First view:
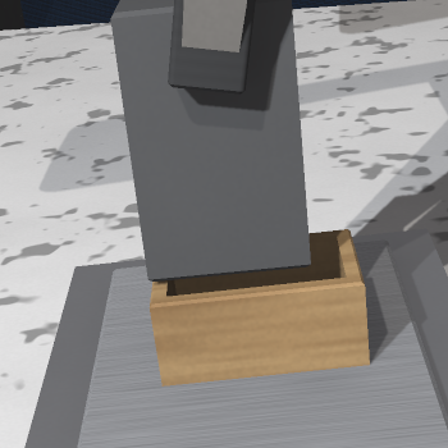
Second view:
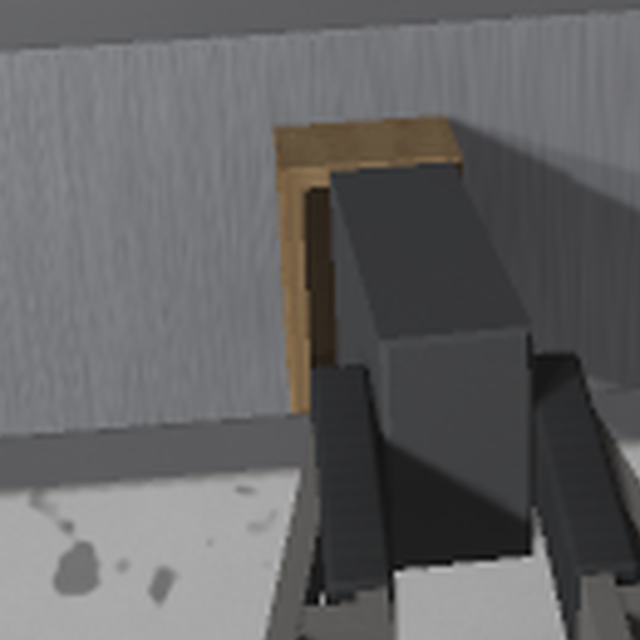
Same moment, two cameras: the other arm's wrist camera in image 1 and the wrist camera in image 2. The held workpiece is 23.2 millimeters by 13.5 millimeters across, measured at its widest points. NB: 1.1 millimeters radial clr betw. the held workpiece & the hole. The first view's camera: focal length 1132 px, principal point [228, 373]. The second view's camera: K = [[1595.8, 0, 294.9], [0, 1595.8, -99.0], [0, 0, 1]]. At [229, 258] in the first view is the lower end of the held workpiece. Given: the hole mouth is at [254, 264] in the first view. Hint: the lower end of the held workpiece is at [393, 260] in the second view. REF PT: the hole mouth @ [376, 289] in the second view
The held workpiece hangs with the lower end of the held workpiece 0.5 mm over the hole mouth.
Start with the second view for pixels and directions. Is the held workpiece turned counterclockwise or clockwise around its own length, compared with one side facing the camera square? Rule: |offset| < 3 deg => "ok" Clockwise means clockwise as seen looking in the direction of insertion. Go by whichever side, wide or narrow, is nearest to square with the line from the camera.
Clockwise
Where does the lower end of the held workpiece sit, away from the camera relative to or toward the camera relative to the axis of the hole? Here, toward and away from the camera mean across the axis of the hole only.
Toward
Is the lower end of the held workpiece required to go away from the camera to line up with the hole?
Yes
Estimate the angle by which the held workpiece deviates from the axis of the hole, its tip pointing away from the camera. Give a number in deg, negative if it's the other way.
-1
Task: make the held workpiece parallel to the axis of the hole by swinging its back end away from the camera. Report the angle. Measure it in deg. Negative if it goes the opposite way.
-1
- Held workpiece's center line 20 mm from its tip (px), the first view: [215, 124]
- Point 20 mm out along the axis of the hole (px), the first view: [239, 131]
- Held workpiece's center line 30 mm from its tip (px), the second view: [444, 409]
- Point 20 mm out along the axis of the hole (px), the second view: [399, 383]
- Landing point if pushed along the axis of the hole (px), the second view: [393, 258]
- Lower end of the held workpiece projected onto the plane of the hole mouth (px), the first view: [229, 261]
